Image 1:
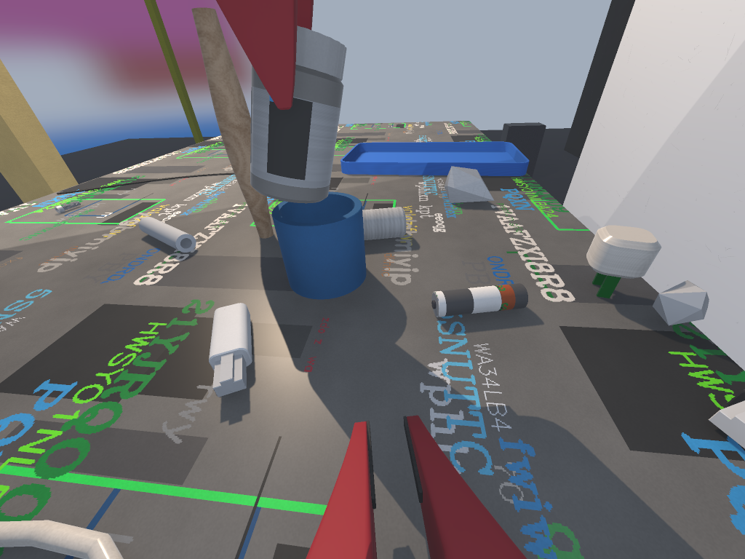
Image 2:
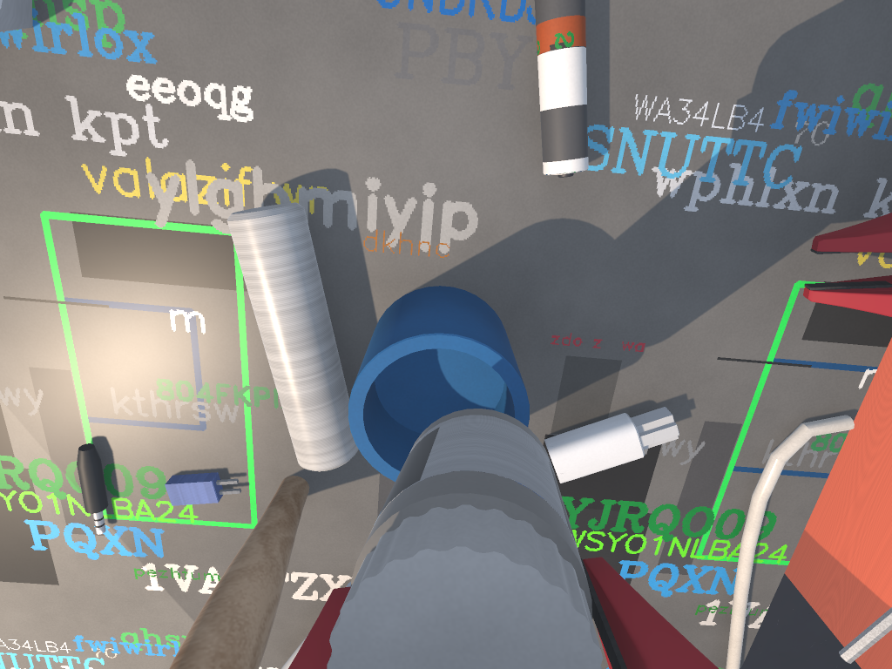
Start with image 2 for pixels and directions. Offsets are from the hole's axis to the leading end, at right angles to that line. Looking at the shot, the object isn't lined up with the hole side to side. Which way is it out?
Right
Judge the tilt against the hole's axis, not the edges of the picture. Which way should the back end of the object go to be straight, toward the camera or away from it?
Away from the camera, by 15°.
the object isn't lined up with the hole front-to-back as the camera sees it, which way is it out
back, away from the camera
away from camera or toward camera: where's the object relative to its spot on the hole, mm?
away from camera, 11.4 mm
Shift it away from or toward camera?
Toward
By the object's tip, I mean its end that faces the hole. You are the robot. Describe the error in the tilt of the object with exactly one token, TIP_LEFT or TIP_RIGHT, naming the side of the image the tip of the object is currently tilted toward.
TIP_RIGHT
